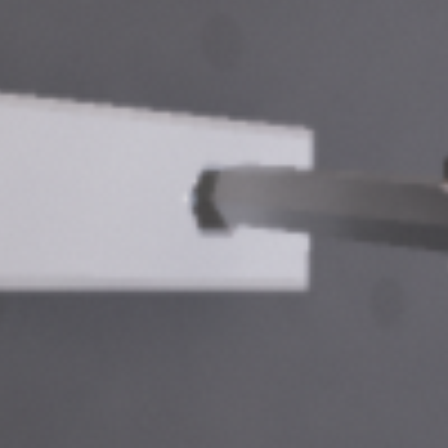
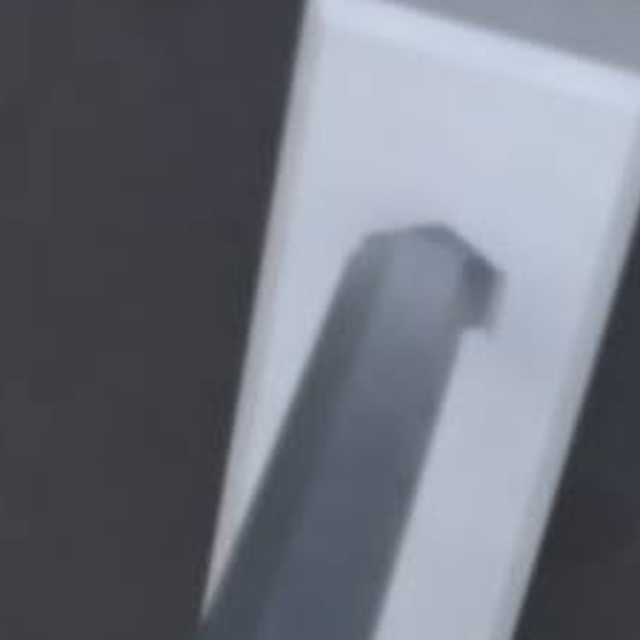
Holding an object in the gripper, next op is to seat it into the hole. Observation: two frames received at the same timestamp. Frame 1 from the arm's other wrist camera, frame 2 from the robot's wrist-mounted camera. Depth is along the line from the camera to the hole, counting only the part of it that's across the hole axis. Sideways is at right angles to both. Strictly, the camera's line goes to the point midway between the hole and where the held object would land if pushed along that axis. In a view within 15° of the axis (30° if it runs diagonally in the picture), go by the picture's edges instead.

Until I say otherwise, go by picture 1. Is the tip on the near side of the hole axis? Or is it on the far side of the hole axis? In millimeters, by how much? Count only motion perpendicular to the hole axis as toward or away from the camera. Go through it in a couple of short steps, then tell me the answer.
Picture 1: tip at [233, 193], hole at [217, 200]
Picture 2: tip at [411, 277], hole at [427, 290]
Let g be the gap along the axis, d the offset away from picture 1's camera, and s the offset downward in picture 1
s ≈ -1.0 mm
In picture 1 it looks 1.9 mm out along the axis: 0.66 g + 0.76 d = 1.9
In picture 2 it looks -0.4 mm out along the axis: 0.6 g - 0.8 d - 0.11 s = -0.4
Solving: g = 1.2 mm, d = 1.5 mm
Answer: Far side, 1.5 mm
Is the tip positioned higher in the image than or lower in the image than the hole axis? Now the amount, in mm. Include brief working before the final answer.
Tip at [233, 193], hole at [217, 200]
Gap along the axis ≈ 1.1 mm
Pushed straight in, it lands at [227, 193]
Its miss has a component of 7.7 px toward the top of the picture
Scale that way ≈ 8.12 px/mm
Offset = 7.7 / 8.12 = 0.9 mm
Answer: Higher, 0.9 mm
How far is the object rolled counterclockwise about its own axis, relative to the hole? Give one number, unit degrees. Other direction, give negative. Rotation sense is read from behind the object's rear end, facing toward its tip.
16
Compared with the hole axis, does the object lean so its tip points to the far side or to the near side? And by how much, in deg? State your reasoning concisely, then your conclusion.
If it were straight, the object would be seen about 42° from end-on
It's seen about 41° from end-on
Its rear end leans 42 - 41 = 1° to the near side, so its tip points to the far side
Answer: Far side, 1 degree
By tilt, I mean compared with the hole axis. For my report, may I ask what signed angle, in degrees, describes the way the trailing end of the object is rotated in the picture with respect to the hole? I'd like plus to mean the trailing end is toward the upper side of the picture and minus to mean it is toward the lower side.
-2°
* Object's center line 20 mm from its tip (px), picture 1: [351, 204]
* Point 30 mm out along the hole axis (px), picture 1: [406, 209]
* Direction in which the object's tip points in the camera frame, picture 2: [0.03, -0.56, 0.83]
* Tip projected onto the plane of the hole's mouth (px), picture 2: [416, 267]
